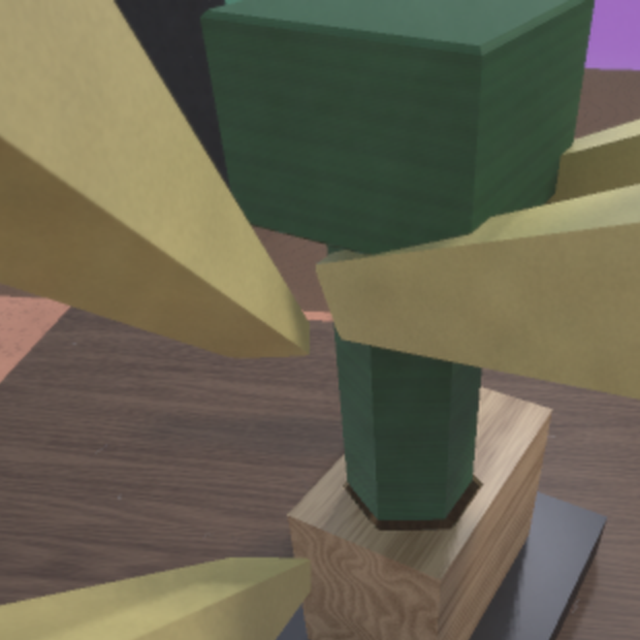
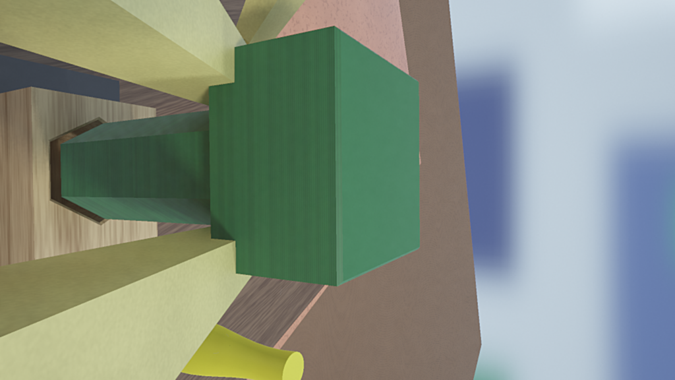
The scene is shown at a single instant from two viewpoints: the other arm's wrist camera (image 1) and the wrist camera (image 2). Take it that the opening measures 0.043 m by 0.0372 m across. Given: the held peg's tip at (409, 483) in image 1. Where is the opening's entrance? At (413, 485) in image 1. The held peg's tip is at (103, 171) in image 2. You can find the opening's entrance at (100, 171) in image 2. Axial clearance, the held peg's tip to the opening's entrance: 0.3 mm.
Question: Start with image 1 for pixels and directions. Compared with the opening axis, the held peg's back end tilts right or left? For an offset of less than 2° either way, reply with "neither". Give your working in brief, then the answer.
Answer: Tip at (409, 483)
50 mm back along its center line: (409, 348)
If it were straight, that would be at (411, 348)
The difference has a component of 1.3 px left
At about 3.71 px/mm, that's 1.3 / 3.71 = 0.4 mm
Its back end leans asin(0.4 / 50) = 0° that way
=> neither
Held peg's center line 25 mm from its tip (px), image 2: (142, 170)
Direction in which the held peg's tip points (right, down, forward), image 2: [-0.88, 0.00, 0.48]
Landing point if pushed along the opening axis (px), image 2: (102, 171)
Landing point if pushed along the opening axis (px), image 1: (409, 483)
